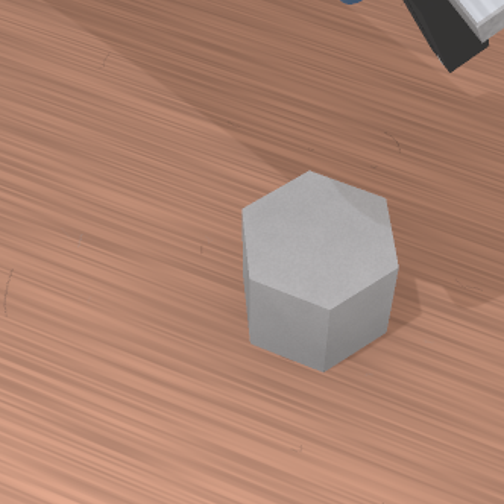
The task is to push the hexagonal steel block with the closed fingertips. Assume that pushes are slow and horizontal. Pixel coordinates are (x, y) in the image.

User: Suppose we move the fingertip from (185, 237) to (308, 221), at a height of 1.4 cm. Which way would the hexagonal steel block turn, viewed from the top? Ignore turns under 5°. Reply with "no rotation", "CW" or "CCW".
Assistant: CW
